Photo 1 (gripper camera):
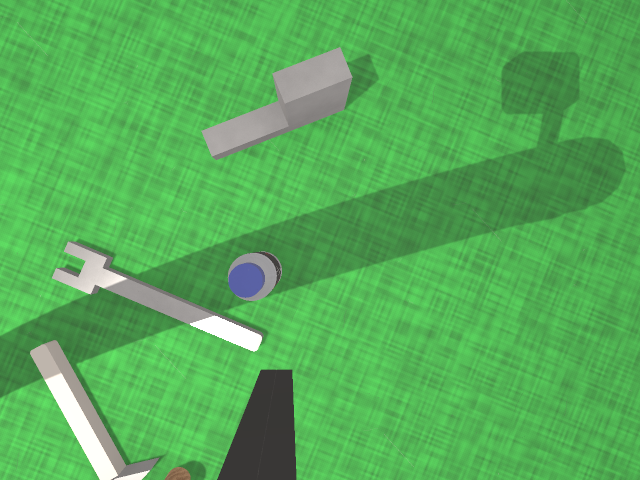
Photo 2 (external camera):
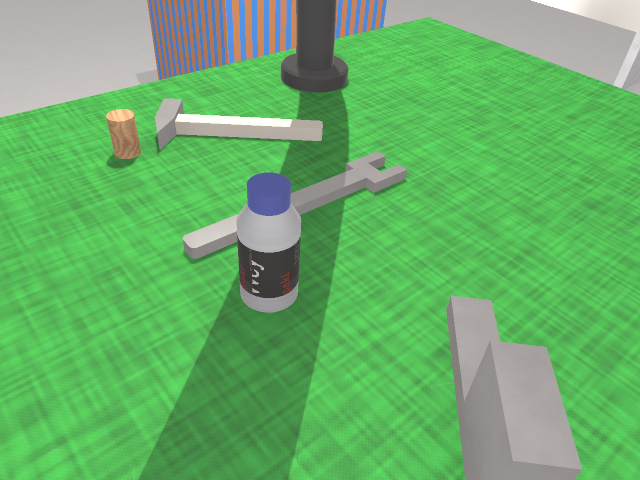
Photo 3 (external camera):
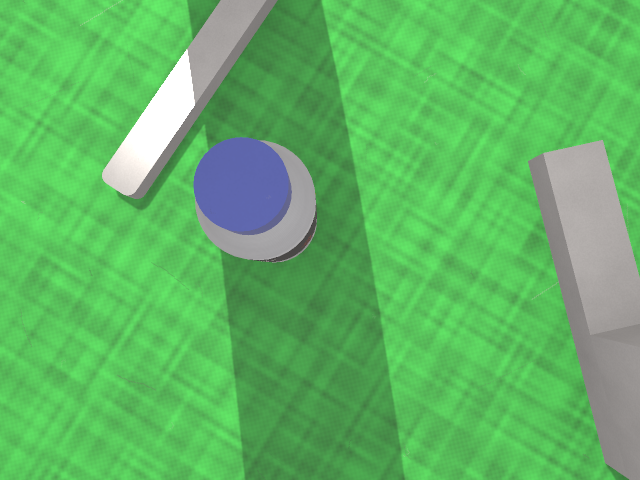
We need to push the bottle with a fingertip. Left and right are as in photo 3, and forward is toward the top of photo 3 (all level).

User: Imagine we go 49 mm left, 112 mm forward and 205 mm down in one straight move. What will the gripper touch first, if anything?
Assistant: Nothing
